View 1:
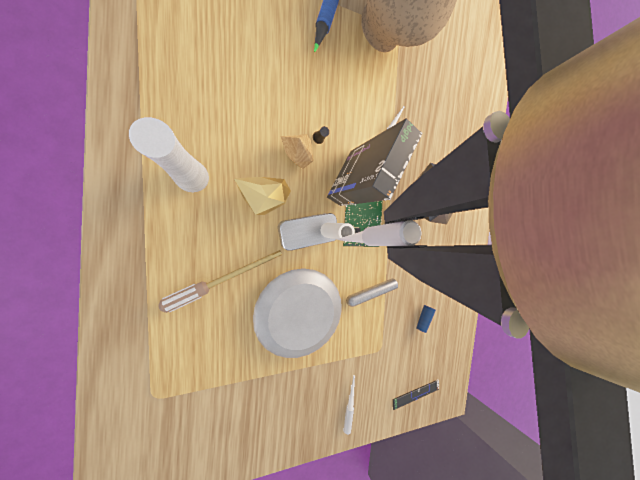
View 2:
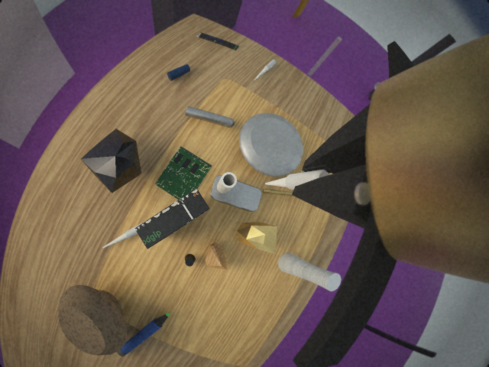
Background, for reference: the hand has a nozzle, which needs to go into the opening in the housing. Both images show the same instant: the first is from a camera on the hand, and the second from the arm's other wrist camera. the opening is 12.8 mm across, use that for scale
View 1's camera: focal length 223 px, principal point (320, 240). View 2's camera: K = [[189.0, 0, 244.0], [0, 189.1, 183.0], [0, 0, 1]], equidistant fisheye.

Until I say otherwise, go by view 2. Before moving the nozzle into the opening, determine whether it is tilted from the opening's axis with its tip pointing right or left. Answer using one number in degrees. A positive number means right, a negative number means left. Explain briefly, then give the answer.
Tip at (266, 183)
50 mm back along its center line: (294, 181)
If it were straight, that would be at (292, 170)
The difference has a component of 2.1 px right
At about 1.35 px/mm, that's 2.1 / 1.35 = 1.6 mm
Its back end leans asin(1.6 / 50) = 2° that way, so its tip points left
Answer: -2
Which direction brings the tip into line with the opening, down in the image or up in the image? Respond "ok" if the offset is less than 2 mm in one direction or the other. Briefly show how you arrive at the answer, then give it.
Tip at (266, 183), opening at (229, 179)
Gap along the axis ≈ 44.0 mm
Pushed straight in, it lands at (252, 190)
Its miss has a component of 9.7 px down in the image
Scale that way ≈ 0.9 px/mm
Offset = 9.7 / 0.9 = 10.8 mm
Answer: Up
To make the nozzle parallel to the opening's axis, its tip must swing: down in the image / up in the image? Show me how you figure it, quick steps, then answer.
Tip at (266, 183)
50 mm back along its center line: (294, 181)
If it were straight, that would be at (292, 170)
The difference has a component of 11.0 px down in the image
At about 1.51 px/mm, that's 11.0 / 1.51 = 7.3 mm
Its back end leans asin(7.3 / 50) = 8° that way, so its tip points up in the image
Answer: Down
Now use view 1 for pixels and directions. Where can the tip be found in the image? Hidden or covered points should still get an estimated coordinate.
(340, 239)
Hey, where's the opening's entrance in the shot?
(346, 232)
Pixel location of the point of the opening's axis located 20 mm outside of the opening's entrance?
(357, 233)
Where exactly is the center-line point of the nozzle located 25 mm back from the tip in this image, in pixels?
(354, 238)
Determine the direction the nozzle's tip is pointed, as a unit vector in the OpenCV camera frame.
[-0.26, 0.03, 0.96]
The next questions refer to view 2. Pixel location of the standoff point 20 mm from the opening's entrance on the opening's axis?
(232, 176)
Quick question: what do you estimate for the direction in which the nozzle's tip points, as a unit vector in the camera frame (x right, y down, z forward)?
[-0.26, 0.03, 0.96]
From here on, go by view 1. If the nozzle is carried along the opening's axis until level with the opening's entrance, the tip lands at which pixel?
(319, 235)
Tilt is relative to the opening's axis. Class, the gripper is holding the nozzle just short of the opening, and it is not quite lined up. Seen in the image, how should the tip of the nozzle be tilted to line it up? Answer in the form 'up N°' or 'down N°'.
up 6°
